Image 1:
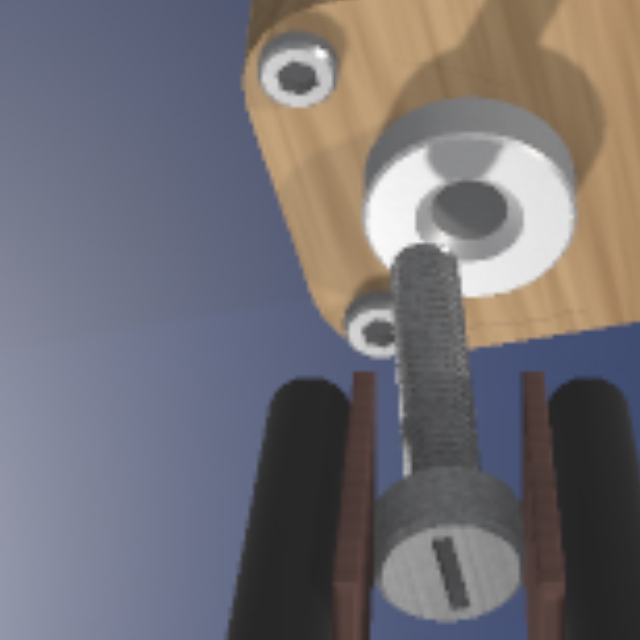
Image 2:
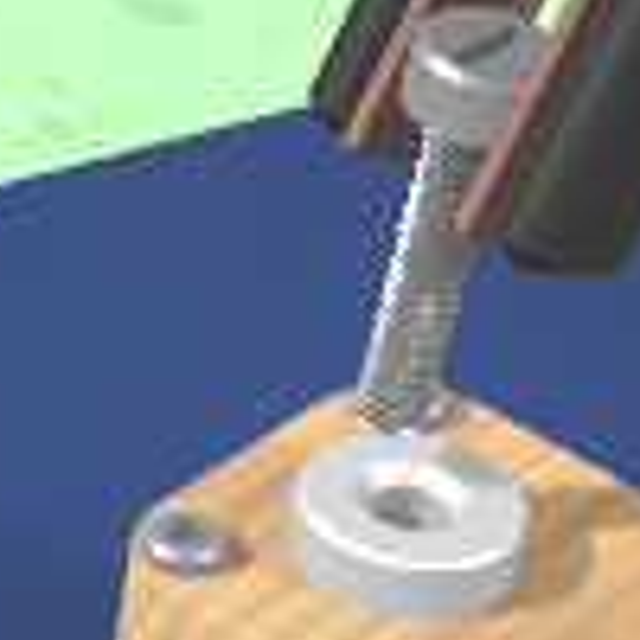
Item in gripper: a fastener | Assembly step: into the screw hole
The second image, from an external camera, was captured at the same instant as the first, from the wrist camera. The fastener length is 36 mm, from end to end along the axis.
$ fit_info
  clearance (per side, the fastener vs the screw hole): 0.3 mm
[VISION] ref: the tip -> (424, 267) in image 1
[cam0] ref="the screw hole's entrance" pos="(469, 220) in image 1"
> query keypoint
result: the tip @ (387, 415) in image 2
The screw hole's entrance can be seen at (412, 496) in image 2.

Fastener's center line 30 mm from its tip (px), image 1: (446, 520)
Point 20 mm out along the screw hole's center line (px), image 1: (471, 379)
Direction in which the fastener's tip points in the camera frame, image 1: [-0.06, -0.66, 0.75]
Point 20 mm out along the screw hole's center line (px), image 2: (455, 289)
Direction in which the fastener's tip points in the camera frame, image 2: [-0.08, 0.76, 0.64]
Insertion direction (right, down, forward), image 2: [-0.03, 0.79, 0.61]
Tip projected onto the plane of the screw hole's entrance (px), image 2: (376, 472)
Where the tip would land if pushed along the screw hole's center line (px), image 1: (425, 224)
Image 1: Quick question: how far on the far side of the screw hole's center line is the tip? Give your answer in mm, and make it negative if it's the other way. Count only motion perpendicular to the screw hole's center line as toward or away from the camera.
0.5
